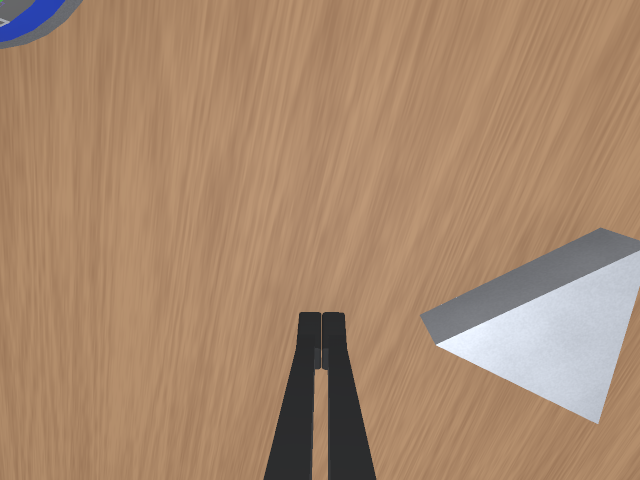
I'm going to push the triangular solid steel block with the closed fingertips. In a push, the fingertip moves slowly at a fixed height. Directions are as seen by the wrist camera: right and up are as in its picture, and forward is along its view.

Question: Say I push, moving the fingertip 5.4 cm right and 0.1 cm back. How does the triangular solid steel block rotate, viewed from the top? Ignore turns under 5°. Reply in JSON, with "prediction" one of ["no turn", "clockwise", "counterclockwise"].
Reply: {"prediction": "no turn"}

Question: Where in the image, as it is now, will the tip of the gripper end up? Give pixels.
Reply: (471, 321)

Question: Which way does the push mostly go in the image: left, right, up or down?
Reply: right

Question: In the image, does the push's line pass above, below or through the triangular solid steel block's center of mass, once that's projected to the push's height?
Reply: Through it
